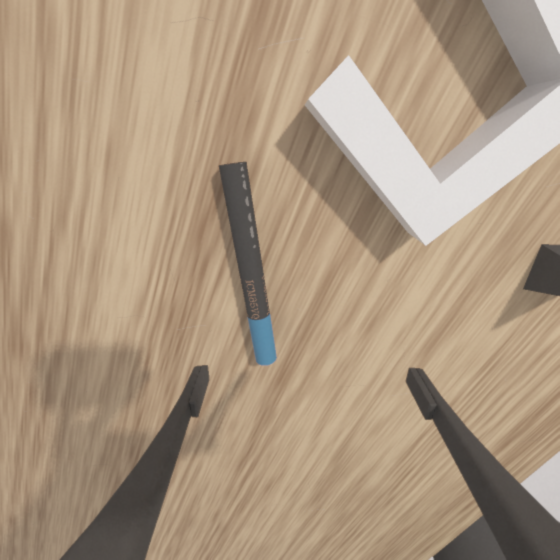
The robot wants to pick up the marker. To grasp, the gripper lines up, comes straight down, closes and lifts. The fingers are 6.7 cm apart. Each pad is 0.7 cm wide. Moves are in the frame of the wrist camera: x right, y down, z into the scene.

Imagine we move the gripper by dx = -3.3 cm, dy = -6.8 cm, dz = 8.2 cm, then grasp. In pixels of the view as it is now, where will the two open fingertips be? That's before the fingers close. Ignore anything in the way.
(187, 220) and (296, 222)

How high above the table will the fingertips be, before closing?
0.7 cm

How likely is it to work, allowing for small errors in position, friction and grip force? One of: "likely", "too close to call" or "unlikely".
too close to call
